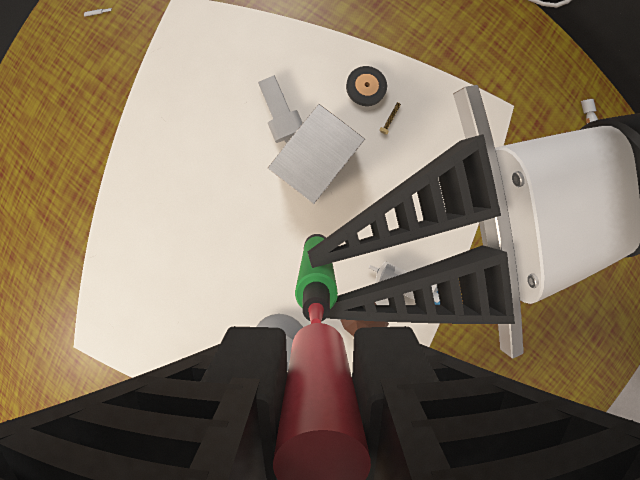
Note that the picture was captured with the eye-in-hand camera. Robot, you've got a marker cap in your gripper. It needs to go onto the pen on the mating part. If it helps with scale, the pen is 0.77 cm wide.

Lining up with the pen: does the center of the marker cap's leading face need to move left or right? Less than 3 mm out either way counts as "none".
none

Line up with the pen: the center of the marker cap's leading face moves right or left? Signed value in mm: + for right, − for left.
-0.5

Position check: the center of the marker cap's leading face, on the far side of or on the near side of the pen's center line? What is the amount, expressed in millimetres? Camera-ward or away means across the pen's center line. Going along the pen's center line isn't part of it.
far side, 1.2 mm

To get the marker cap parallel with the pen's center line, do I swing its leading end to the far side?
no

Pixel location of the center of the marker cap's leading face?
x=318, y=347

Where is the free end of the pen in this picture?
x=315, y=323

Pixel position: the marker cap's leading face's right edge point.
x=344, y=346

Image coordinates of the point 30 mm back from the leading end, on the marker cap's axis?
x=320, y=429

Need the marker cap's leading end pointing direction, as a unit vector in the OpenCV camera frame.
[-0.01, -0.08, 1.00]

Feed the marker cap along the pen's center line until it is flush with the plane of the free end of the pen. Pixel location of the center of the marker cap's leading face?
x=318, y=328

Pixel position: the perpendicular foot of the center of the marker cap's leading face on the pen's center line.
x=315, y=341
